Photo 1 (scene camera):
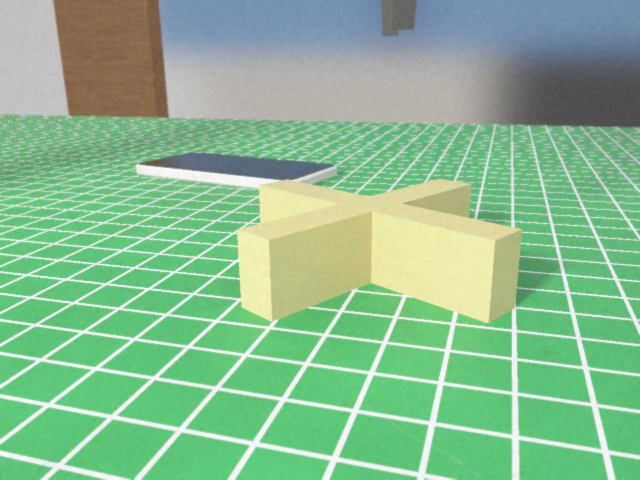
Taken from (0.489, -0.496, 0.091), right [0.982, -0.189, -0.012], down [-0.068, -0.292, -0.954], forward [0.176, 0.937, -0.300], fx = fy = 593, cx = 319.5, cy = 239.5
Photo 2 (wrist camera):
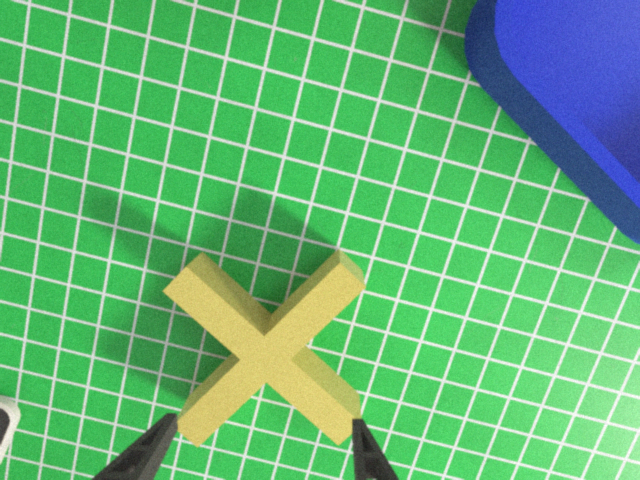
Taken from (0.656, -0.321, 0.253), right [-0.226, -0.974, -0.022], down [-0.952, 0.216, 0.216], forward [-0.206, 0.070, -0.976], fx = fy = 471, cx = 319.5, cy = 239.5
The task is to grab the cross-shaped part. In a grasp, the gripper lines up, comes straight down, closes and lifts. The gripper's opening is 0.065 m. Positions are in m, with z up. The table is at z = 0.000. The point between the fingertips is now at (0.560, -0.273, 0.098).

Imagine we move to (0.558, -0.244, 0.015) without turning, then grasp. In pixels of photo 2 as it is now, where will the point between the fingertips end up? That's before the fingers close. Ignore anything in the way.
(234, 347)

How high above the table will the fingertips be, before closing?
0.015 m

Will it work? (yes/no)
no
